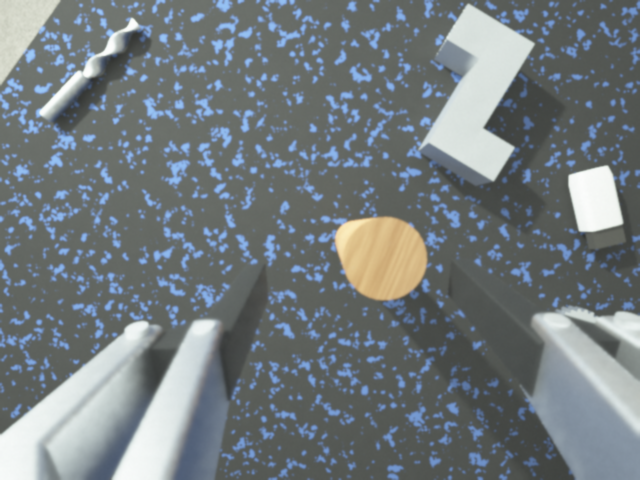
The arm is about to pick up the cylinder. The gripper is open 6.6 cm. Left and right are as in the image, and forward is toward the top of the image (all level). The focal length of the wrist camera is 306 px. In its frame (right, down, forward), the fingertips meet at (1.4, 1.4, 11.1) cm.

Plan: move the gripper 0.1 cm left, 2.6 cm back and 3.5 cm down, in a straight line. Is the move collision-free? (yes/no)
yes
